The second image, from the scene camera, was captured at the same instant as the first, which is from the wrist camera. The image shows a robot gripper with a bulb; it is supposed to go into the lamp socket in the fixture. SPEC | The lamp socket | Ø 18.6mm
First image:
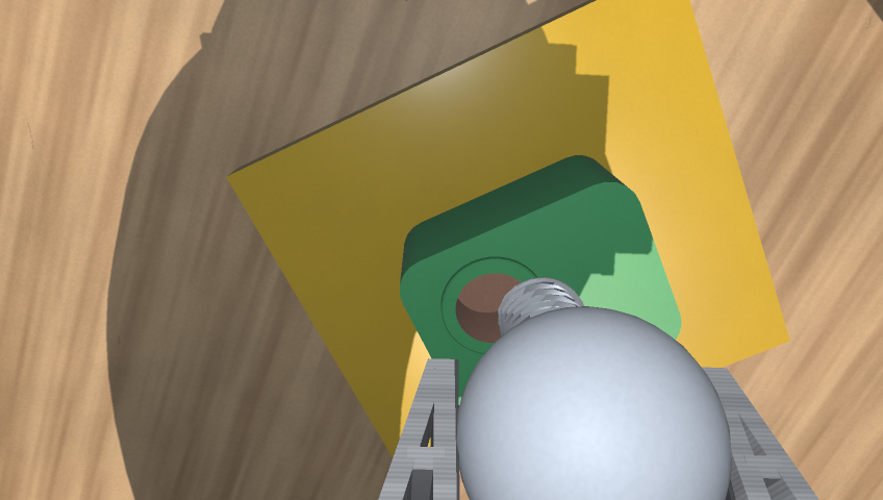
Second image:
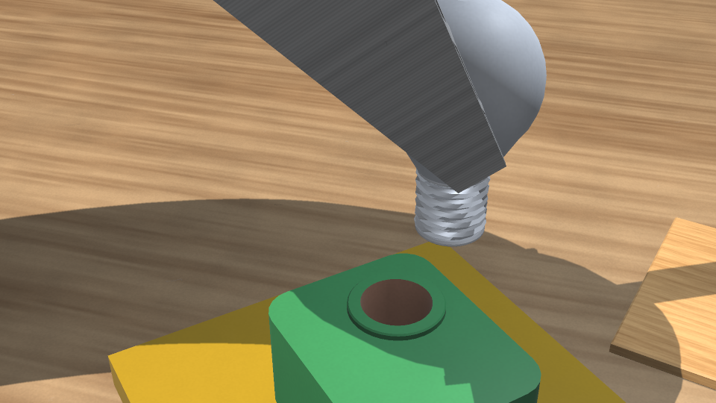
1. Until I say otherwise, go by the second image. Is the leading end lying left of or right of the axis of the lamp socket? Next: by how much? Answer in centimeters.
1.21 cm right
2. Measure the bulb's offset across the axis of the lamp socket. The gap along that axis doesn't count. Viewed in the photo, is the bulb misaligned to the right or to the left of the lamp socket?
Right
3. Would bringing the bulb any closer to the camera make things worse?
Yes
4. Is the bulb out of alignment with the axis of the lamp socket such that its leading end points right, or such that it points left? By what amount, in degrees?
0°
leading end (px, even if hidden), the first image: x=540, y=315
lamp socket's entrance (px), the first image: x=493, y=308
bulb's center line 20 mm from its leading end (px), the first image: x=560, y=368
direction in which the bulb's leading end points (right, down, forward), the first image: [-0.02, -0.34, 0.94]
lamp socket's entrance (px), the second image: x=396, y=301
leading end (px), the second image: x=449, y=227
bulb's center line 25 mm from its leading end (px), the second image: x=455, y=133
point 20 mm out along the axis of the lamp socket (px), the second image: x=398, y=237
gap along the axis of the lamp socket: 2.65 cm
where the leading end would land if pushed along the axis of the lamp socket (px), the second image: x=443, y=314
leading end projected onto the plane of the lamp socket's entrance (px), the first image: x=520, y=265
